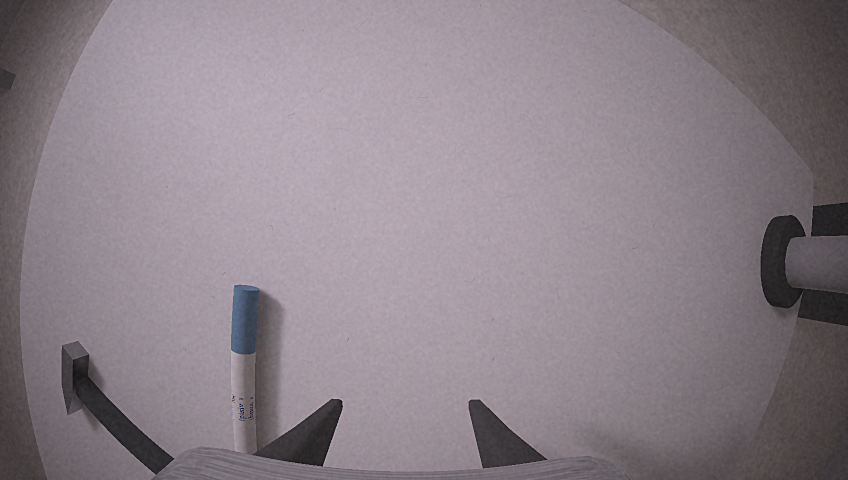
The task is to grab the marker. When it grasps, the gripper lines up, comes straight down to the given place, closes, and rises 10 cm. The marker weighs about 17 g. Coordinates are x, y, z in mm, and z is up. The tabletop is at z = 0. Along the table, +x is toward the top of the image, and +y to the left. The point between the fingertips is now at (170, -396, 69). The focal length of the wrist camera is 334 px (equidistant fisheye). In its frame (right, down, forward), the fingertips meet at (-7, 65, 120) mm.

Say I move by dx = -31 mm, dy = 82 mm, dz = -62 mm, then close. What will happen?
A finger hits the marker on the way in.

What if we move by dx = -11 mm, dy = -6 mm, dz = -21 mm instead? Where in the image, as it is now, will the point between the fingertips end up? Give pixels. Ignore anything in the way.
(420, 406)

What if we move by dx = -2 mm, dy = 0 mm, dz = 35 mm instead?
(401, 461)

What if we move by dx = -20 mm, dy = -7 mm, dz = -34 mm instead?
(422, 410)

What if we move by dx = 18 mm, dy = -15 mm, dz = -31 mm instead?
(440, 342)

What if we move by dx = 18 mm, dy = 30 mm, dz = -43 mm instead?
(348, 333)
